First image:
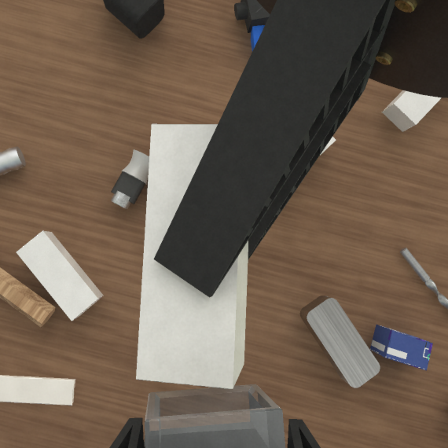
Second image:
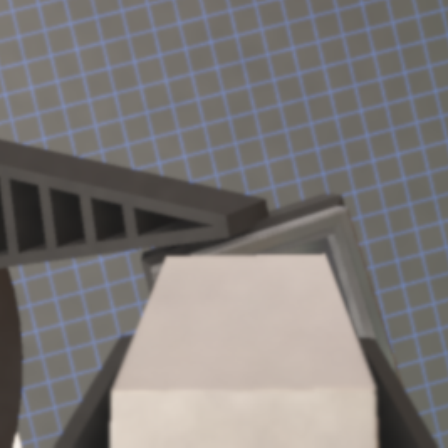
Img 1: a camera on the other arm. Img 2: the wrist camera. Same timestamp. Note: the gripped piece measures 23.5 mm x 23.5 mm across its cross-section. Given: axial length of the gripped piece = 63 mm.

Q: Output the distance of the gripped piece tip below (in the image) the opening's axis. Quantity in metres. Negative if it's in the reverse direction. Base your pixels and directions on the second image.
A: -0.002

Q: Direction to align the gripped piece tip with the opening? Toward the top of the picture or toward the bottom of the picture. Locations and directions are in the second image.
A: down

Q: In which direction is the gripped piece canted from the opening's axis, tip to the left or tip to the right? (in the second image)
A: right

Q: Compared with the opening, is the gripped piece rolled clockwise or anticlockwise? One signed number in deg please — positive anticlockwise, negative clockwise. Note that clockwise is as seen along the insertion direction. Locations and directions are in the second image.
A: -16

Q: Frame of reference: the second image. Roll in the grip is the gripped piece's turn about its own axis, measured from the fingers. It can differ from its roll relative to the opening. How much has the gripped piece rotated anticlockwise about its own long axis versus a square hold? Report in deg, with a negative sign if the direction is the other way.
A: 1

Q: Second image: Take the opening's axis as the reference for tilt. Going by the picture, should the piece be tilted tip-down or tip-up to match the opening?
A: tip-down

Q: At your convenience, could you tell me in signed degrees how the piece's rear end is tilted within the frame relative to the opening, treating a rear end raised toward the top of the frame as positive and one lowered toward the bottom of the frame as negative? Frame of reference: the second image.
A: -7°
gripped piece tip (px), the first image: [194, 371]
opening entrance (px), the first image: [208, 399]
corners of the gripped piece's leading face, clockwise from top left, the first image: [135, 379], [162, 357], [244, 364], [232, 389]
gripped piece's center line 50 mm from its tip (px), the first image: [203, 180]
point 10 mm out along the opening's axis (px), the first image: [206, 359]
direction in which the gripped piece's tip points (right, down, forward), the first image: [-0.04, 0.99, -0.12]
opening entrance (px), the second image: [282, 347]
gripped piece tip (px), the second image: [247, 340]
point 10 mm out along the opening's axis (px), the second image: [290, 357]
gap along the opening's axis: 0.008 m
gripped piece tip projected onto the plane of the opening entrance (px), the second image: [242, 333]
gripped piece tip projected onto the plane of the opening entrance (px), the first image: [195, 404]

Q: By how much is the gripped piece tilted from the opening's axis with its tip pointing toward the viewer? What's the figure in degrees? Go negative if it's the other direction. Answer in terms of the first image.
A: -6

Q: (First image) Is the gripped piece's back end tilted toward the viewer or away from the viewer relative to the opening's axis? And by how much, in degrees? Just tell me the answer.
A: toward, 6°
